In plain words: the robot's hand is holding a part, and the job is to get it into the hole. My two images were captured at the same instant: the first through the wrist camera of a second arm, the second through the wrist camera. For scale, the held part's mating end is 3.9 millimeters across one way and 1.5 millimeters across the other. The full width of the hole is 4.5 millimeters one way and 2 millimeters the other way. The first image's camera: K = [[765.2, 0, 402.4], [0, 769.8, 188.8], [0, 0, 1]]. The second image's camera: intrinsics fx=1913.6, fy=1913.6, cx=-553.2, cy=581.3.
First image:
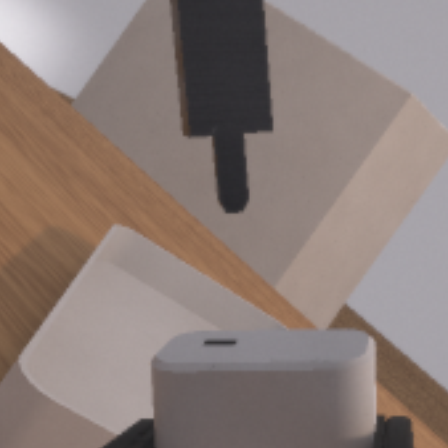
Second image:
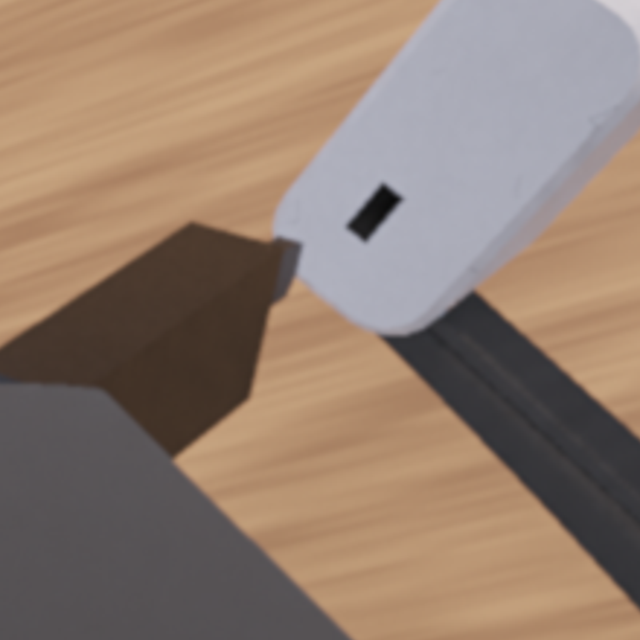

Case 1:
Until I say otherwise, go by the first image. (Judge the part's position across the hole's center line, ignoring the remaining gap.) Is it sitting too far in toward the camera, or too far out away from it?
Too far in toward the camera
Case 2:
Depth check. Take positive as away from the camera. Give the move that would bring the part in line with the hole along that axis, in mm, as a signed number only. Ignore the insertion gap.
+0.9
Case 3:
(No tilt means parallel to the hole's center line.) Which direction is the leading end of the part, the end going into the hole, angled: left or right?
right
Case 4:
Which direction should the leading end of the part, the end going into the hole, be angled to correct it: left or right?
left
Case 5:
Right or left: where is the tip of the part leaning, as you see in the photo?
right
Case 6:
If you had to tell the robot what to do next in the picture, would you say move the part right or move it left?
I'd say move it left.
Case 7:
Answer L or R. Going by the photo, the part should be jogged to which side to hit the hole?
L
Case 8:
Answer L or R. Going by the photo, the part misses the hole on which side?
R
